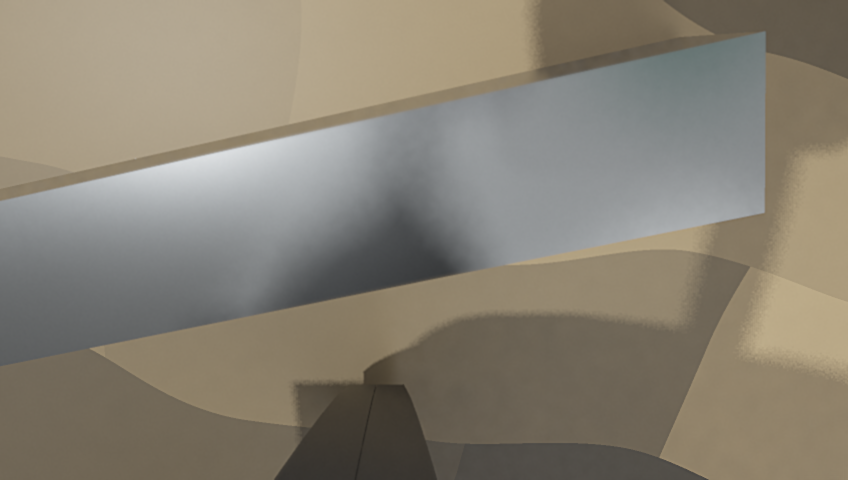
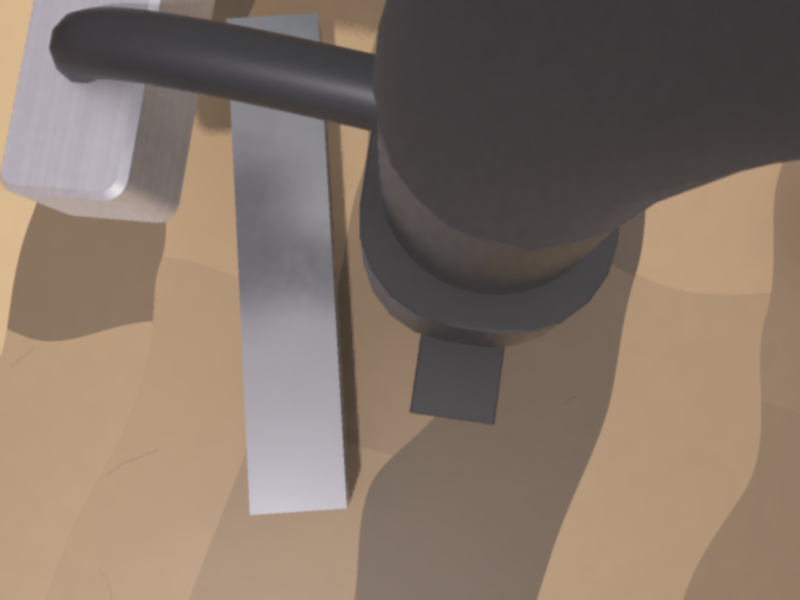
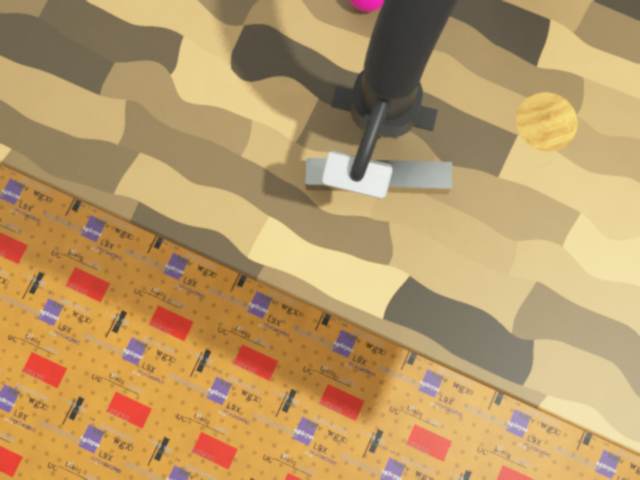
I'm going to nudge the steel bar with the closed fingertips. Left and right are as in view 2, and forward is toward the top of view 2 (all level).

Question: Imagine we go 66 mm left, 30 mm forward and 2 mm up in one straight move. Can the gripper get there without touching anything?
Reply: No.
